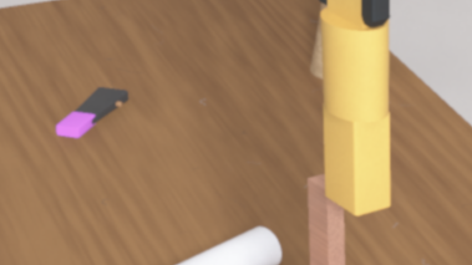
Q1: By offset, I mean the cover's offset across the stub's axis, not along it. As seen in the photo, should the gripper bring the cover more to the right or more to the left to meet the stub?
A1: It should bring it more to the left.

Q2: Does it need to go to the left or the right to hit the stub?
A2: left

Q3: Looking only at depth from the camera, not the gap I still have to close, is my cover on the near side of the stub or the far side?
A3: It's on the near side.
